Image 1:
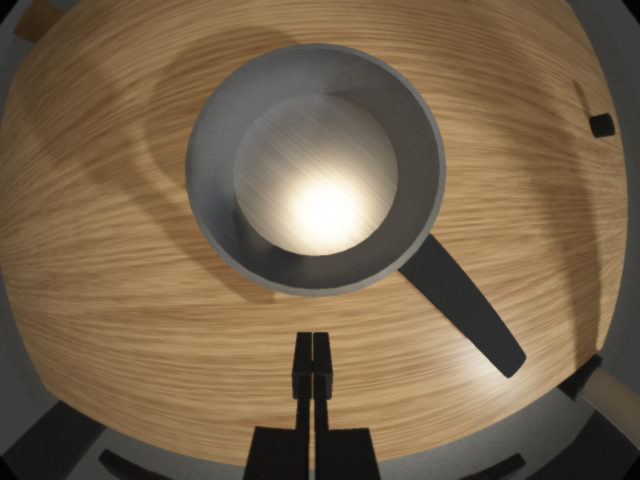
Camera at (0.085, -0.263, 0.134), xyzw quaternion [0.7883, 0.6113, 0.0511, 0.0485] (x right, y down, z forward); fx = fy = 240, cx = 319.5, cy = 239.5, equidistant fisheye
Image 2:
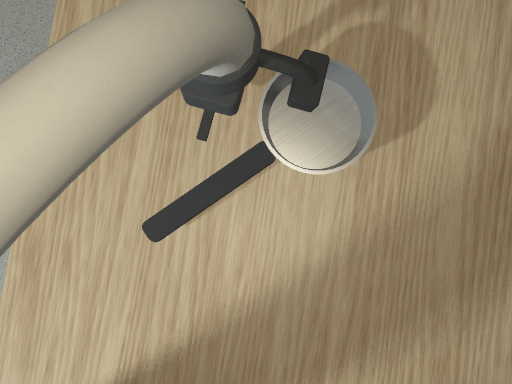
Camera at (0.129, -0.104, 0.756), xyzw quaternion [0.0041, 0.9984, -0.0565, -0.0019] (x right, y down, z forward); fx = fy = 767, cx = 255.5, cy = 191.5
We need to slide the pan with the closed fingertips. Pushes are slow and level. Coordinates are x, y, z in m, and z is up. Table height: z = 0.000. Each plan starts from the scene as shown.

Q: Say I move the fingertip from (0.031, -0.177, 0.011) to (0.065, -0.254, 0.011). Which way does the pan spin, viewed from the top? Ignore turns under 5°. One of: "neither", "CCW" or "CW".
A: CCW

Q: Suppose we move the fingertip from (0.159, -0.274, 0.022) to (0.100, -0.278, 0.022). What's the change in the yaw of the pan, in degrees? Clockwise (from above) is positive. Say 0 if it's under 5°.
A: 15

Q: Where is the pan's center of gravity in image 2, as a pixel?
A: (303, 129)

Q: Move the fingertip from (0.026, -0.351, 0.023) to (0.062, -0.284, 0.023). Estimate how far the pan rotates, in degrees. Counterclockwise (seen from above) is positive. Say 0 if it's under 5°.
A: 0

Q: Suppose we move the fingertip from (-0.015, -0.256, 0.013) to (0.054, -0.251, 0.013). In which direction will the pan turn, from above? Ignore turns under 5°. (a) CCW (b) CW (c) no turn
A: c

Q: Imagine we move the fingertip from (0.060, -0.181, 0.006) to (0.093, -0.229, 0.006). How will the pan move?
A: It slides, and turns clockwise by about 20° (seen from above).

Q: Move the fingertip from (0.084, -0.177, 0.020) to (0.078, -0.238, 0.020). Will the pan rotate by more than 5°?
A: No

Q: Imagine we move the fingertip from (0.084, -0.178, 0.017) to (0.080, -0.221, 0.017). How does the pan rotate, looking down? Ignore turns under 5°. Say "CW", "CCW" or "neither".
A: neither
